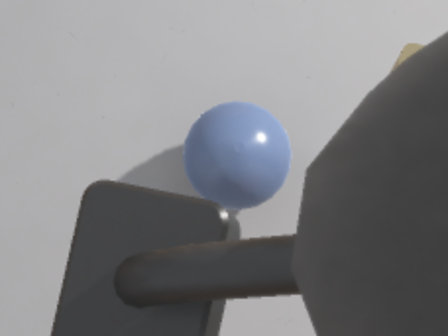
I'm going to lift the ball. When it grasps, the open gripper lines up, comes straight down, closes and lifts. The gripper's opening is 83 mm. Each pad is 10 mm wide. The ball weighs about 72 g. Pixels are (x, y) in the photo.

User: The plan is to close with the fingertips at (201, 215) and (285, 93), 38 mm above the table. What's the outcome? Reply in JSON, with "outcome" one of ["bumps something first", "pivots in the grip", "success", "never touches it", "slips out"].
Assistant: {"outcome": "success"}
